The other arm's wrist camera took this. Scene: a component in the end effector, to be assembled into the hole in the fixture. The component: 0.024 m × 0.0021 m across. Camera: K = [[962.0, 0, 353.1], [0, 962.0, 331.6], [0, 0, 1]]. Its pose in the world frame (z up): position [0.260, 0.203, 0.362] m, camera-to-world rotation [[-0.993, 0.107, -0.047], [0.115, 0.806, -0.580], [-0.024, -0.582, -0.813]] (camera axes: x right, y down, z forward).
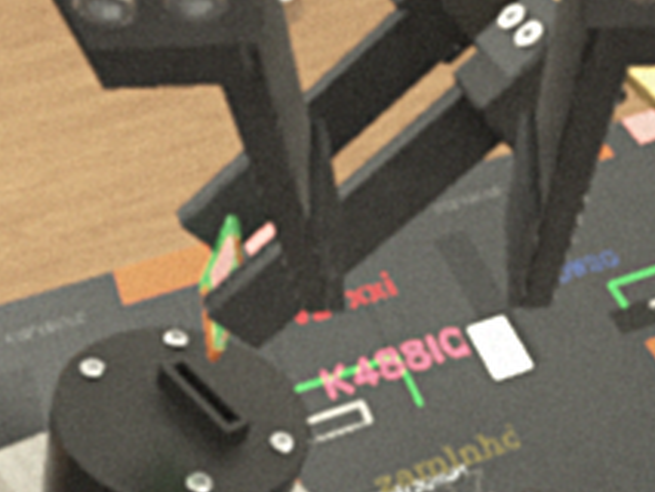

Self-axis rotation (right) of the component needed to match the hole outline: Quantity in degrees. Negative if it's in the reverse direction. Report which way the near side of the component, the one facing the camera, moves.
27

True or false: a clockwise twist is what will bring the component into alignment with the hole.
False

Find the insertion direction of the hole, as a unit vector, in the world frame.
[0.33, 0.24, -0.91]

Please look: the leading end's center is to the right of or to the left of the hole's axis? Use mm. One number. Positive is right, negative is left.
-3.9

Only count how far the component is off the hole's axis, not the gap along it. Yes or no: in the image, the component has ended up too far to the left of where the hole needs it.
Yes

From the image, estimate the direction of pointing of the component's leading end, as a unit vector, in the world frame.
[0.37, -0.14, -0.92]

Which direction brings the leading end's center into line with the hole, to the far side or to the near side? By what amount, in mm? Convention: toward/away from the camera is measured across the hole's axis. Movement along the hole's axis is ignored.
5.7 mm to the near side

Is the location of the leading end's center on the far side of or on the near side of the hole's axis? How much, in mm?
5.7 mm to the far side

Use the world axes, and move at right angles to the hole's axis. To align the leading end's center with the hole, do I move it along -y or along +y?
+y

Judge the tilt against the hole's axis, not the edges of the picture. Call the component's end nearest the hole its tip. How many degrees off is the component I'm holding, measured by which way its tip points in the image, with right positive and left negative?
-7°

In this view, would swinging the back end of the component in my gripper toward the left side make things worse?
No

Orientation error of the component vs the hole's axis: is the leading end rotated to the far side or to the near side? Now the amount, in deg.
21 degrees to the far side

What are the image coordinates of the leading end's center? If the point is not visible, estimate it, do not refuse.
(207, 321)

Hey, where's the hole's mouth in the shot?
(205, 391)

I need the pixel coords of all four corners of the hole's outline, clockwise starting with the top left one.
(170, 365), (182, 360), (241, 418), (228, 424)

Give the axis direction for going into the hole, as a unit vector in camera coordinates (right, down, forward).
[-0.27, 0.76, 0.59]

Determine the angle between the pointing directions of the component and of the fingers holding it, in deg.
41

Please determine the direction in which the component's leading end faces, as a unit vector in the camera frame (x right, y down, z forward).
[-0.36, 0.46, 0.81]

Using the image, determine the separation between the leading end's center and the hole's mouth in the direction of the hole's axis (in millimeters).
19.7

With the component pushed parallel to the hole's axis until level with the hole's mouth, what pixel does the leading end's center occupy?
(194, 375)
